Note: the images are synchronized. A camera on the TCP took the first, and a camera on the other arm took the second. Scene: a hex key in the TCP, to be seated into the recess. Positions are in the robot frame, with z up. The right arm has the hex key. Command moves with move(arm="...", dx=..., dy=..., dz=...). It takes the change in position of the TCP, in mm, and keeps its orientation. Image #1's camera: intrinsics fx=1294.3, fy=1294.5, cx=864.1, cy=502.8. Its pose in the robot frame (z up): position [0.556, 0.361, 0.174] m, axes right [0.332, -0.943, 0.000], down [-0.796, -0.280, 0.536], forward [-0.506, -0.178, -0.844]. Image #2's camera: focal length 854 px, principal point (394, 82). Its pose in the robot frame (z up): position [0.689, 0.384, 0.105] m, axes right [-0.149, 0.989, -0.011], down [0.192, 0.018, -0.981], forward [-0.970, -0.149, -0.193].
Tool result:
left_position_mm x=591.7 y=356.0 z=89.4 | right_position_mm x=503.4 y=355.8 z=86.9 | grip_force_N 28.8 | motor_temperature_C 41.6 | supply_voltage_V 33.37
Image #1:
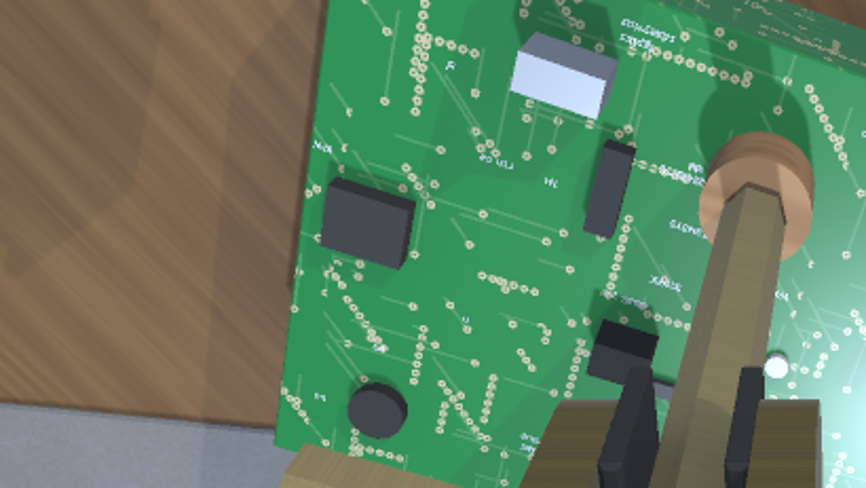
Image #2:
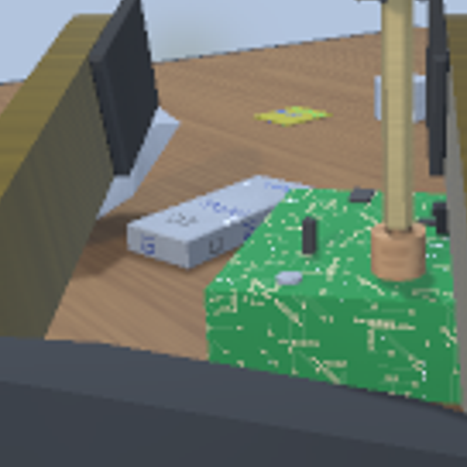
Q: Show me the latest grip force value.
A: 28.8 N

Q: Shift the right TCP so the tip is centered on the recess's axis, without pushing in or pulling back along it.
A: move(arm="right", dx=0.0, dy=0.0, dz=0.0)

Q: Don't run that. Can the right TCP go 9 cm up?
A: move(arm="right", dx=0.0, dy=0.0, dz=90.0)
